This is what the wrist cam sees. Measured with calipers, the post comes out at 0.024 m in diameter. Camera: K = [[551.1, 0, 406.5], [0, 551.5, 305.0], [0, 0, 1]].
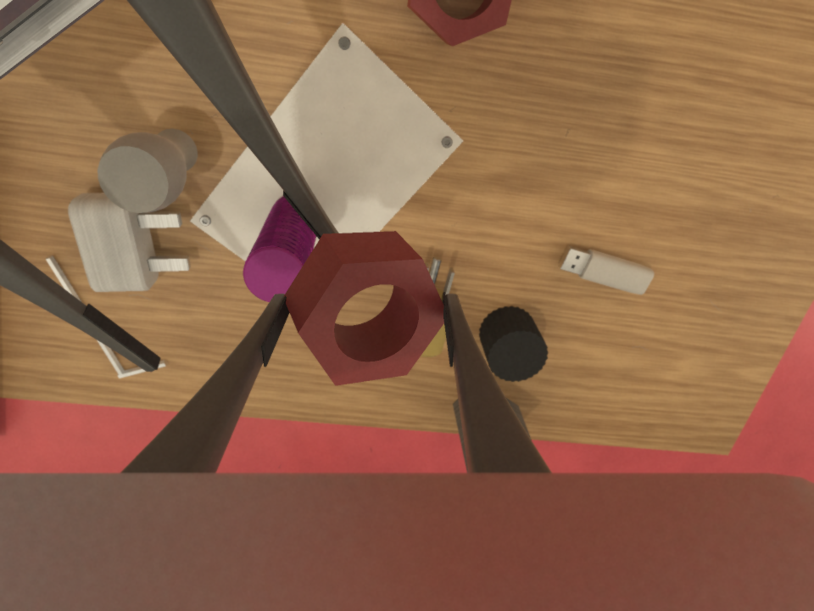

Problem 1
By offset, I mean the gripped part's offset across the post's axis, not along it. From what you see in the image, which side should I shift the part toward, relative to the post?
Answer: The left

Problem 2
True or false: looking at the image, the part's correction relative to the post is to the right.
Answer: False

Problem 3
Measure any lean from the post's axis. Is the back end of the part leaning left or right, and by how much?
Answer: Right, 19°

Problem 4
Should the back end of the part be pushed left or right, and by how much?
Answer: Left, 19°

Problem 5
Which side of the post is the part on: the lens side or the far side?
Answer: the lens side
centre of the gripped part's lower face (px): (355, 290)
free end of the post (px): (274, 276)
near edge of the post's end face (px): (279, 250)
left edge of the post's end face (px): (244, 270)
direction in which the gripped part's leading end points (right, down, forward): [-0.37, -0.48, 0.79]
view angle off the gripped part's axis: 33 deg
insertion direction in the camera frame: [-0.06, -0.47, 0.88]
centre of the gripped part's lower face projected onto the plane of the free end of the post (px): (358, 245)
